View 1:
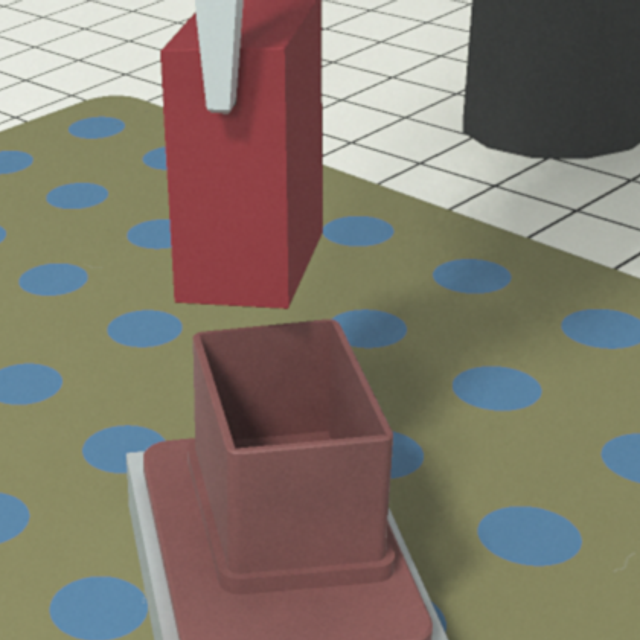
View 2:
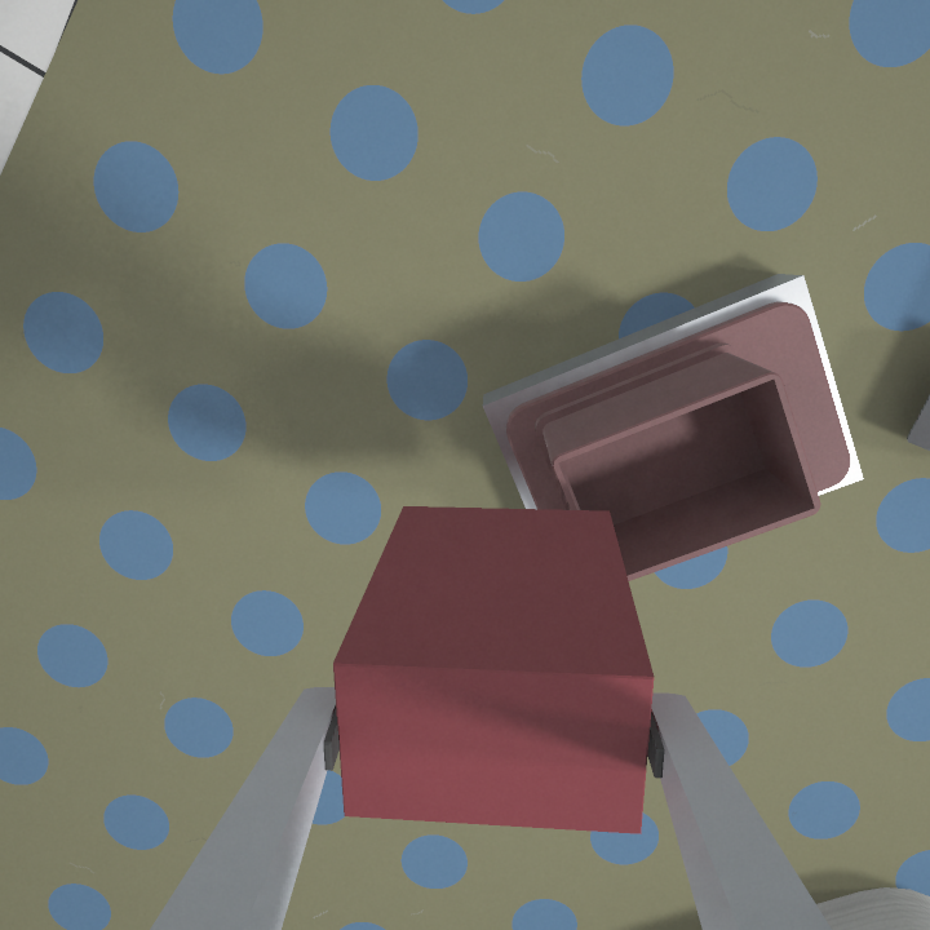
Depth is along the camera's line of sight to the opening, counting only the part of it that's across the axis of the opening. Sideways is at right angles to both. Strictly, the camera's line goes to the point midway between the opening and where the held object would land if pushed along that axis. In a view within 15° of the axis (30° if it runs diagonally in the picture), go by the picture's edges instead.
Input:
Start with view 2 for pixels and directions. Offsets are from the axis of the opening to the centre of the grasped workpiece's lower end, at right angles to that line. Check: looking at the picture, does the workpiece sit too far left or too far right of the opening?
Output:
Too far left
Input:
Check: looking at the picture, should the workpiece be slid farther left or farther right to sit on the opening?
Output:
Farther right
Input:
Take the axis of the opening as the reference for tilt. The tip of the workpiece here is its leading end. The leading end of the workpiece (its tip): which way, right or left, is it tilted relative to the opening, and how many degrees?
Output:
Right, 3°
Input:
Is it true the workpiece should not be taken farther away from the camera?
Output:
Yes
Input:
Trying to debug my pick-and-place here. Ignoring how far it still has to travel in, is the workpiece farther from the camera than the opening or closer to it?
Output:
Farther
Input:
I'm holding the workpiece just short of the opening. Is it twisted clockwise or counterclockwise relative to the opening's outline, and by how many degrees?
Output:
Clockwise, 23 degrees.
